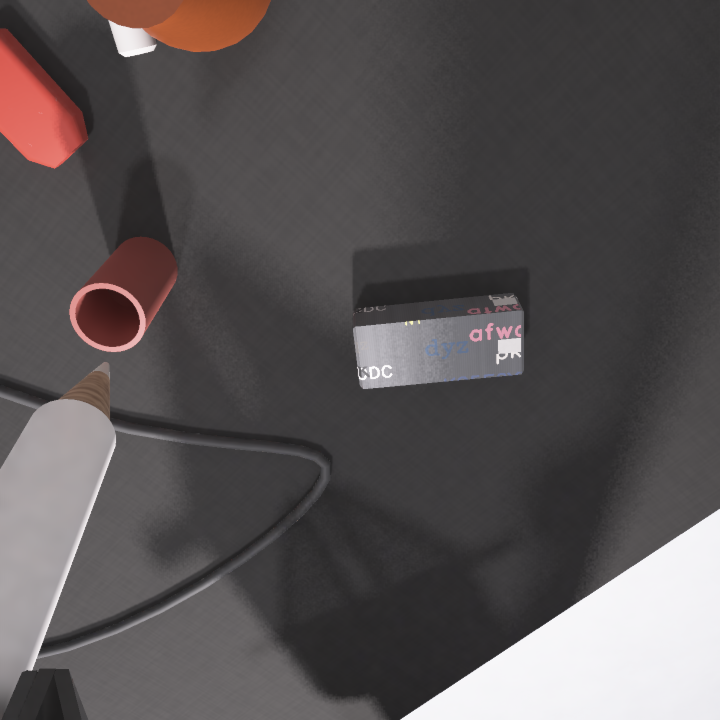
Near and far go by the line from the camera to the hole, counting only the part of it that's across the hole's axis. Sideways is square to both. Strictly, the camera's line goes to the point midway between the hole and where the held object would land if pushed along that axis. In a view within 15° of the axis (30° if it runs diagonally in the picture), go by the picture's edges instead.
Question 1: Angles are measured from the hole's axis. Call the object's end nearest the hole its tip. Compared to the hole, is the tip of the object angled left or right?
Left.

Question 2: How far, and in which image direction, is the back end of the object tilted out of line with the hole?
4° to the right

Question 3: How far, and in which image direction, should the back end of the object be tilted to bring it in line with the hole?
4° to the left

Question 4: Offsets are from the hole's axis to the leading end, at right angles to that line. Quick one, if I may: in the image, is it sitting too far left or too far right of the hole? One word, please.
right

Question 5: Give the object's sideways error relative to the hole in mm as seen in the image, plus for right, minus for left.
+5.9 mm

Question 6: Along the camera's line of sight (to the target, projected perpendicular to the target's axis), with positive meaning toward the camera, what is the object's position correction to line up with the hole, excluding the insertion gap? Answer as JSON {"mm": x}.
{"mm": -5.7}

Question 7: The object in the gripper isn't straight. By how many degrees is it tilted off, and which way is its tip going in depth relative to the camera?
3°, tip away from the camera

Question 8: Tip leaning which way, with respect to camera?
Away from the camera.

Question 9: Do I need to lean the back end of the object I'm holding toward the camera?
No.
